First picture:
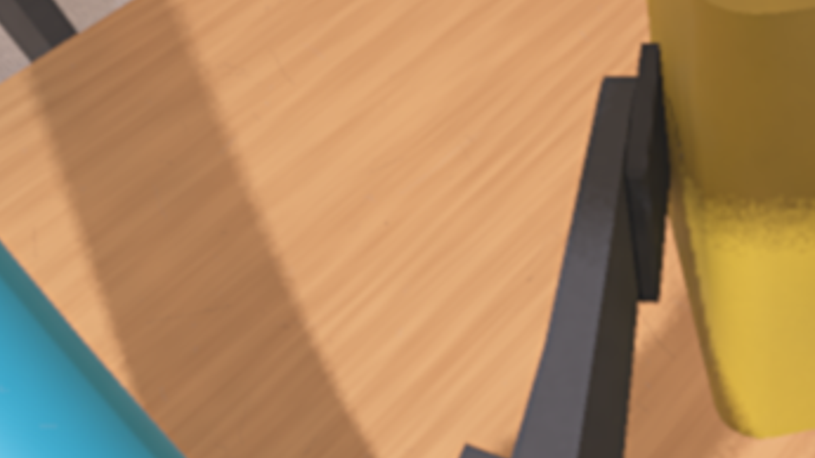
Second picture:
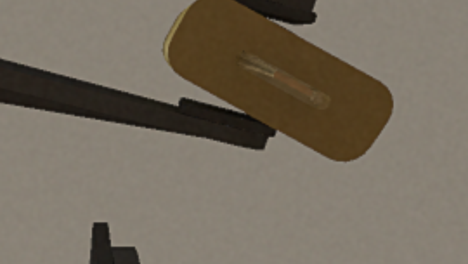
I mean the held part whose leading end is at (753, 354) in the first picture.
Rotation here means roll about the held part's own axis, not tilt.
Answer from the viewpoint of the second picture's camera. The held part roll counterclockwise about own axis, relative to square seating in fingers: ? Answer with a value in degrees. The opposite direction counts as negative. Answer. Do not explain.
-14

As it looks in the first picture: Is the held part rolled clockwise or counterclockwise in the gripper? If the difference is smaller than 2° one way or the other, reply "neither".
counterclockwise

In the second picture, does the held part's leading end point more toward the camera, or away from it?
toward

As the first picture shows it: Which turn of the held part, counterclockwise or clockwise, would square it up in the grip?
clockwise

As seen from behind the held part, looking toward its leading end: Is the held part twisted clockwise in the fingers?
no
